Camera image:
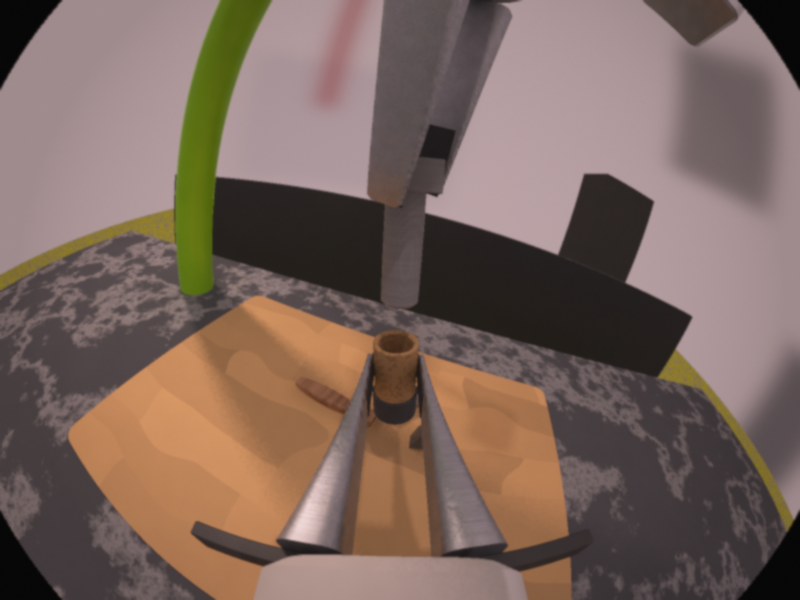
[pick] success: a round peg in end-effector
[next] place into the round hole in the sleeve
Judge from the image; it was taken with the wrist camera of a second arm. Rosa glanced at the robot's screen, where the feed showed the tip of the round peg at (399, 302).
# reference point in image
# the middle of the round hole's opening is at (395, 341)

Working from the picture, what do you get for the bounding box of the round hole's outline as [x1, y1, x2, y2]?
[378, 332, 413, 352]

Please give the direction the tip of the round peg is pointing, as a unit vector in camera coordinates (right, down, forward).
[-0.06, 0.92, 0.38]

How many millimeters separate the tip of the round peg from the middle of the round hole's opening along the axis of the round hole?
23.0 mm

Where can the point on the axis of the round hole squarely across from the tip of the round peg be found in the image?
(396, 304)

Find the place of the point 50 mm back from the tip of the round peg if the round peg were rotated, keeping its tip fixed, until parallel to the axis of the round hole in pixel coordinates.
(401, 205)

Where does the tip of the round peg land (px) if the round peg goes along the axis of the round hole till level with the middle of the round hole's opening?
(398, 339)

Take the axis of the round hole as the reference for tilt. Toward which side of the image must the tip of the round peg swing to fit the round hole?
Right

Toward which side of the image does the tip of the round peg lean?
Left

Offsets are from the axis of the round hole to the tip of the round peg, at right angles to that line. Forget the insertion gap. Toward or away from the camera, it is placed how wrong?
Too far away from the camera

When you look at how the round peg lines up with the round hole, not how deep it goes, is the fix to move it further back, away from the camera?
No

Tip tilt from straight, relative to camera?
3.6° toward the camera.

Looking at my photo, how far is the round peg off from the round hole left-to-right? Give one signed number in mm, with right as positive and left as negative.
+1.3 mm

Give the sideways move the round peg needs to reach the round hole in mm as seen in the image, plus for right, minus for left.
-1.3 mm
